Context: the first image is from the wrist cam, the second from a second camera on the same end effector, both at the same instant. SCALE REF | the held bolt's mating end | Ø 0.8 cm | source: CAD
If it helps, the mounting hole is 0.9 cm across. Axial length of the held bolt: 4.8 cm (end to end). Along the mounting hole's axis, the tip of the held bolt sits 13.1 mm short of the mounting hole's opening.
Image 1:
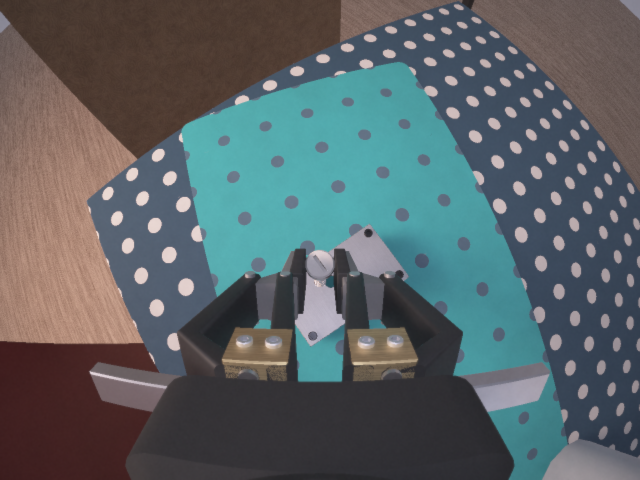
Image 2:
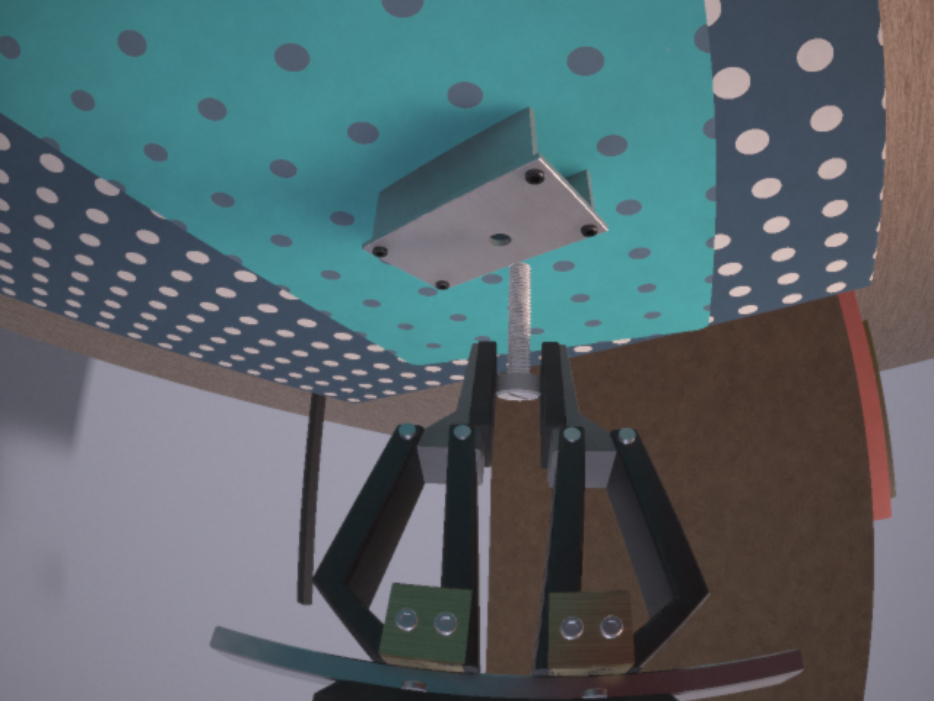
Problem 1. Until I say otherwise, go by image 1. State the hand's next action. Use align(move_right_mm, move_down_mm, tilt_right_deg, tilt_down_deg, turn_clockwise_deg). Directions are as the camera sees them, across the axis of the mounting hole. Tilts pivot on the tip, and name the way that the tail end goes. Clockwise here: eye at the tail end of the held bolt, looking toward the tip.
align(7.3, -1.7, -1, 3, 0)
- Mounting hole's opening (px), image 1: (330, 281)
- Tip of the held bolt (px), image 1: (319, 281)
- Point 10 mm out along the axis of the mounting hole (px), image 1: (331, 279)
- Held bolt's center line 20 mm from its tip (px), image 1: (319, 275)
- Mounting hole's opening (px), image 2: (499, 240)
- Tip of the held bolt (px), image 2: (519, 266)
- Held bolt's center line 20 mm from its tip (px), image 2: (519, 317)
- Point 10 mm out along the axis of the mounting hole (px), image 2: (500, 262)
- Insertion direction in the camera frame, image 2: [0.03, -0.94, 0.34]
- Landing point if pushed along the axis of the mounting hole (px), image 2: (518, 237)
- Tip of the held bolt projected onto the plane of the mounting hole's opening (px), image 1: (320, 284)
